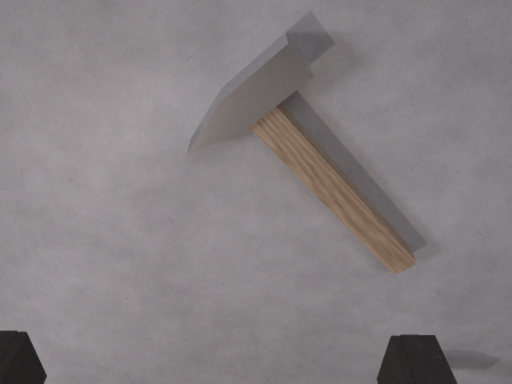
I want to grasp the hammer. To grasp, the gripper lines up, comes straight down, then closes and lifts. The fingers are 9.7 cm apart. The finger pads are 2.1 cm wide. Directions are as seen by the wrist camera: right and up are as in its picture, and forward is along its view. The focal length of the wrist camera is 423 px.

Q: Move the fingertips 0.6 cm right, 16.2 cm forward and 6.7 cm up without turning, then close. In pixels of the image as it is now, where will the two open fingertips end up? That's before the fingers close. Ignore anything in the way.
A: (173, 159) and (319, 161)

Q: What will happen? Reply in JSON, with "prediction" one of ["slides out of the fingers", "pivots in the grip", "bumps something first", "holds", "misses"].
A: {"prediction": "bumps something first"}
